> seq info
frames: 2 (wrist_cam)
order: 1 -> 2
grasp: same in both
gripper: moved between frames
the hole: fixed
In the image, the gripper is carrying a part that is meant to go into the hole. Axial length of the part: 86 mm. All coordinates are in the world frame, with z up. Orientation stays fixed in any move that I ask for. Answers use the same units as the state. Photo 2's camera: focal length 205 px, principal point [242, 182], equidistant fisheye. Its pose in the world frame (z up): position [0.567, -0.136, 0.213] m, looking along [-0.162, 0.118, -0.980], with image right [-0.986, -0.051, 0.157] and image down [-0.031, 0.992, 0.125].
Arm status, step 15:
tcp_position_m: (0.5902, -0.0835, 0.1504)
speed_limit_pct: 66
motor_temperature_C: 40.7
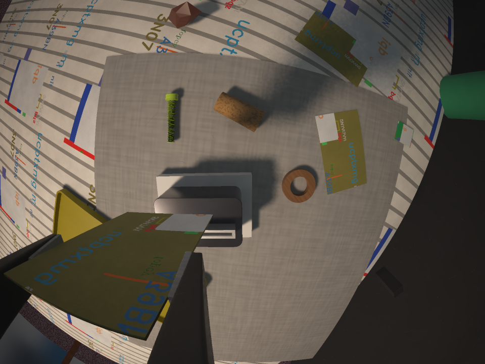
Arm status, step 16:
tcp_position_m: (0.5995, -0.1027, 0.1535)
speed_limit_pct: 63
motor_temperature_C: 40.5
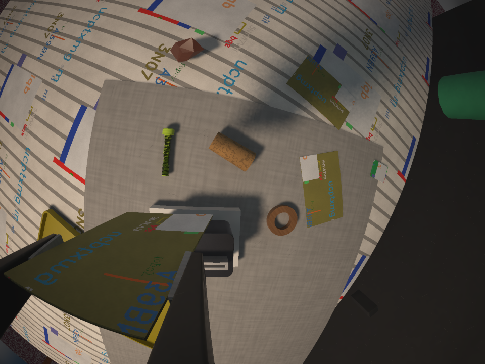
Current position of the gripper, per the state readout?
(0.5995, -0.1027, 0.1535)
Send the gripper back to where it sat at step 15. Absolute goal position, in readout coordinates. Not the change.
(0.5902, -0.0835, 0.1504)
